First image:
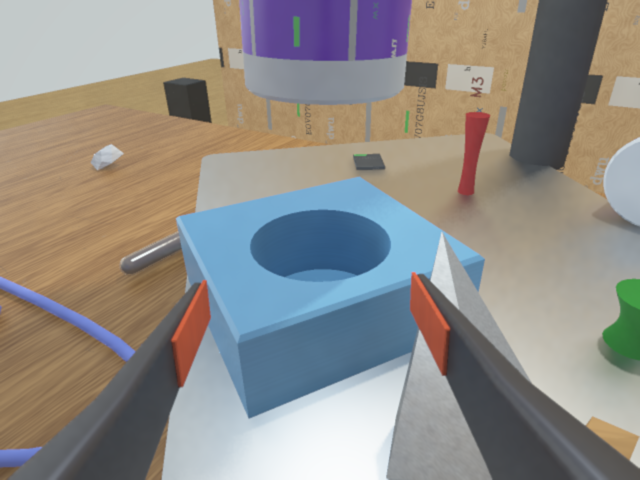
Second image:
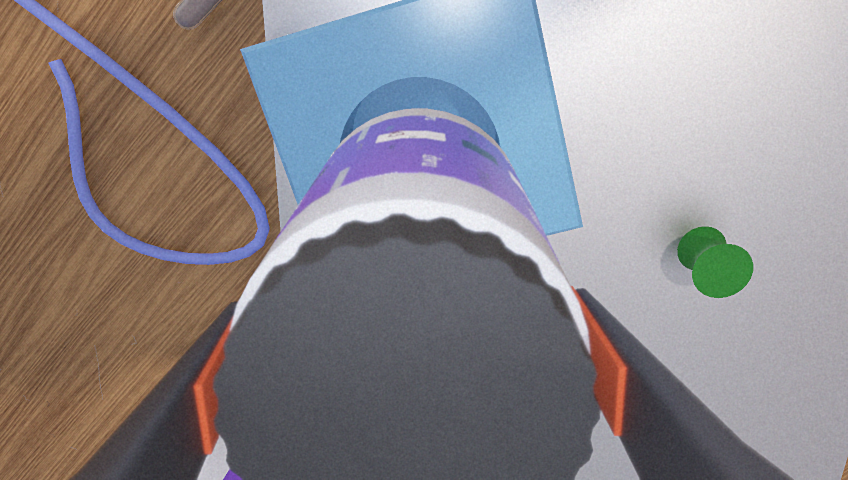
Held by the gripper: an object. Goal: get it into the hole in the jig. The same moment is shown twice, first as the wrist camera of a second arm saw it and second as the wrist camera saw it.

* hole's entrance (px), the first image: (320, 240)

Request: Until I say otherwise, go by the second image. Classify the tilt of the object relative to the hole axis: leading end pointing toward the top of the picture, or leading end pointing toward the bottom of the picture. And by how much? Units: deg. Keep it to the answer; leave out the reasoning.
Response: down, 1°
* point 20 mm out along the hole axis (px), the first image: (319, 204)
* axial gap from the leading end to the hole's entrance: 72.6 mm
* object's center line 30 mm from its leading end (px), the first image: (325, 9)

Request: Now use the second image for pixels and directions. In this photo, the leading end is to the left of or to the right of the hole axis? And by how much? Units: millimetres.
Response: right, 3.6 mm

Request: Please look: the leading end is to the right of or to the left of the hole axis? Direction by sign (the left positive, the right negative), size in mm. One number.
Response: -3.6
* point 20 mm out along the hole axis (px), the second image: (417, 172)
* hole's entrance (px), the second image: (419, 159)

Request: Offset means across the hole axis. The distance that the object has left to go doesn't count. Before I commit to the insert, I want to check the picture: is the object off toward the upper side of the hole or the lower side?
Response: It's off toward the upper side in the picture.

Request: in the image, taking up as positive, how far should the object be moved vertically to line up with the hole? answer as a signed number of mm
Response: -2.2 mm
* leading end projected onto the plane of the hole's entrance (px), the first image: (326, 237)
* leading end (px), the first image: (324, 88)
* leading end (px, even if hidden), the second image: (419, 209)

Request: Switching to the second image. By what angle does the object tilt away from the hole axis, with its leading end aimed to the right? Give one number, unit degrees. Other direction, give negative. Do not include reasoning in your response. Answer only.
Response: -2

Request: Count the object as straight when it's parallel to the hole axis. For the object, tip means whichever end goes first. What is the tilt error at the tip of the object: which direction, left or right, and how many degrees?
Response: Left, 2°
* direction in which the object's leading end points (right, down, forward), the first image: [-0.01, 0.88, 0.48]
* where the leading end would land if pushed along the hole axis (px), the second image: (428, 154)
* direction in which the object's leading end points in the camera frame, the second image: [0.01, -0.35, 0.94]
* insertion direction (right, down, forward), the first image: [0.02, 0.86, 0.51]
